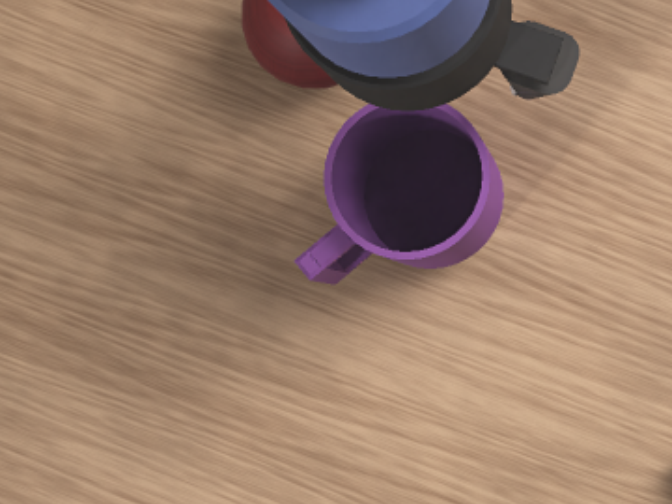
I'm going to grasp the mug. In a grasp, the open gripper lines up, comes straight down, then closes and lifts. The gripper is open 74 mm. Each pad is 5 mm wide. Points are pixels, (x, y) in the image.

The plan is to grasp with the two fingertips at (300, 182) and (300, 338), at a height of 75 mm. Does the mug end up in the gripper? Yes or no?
No
